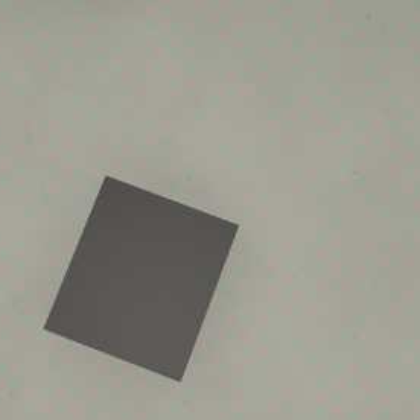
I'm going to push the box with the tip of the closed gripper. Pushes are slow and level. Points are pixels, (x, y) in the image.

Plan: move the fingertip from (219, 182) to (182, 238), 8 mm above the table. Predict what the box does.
It slides along with almost no turn.
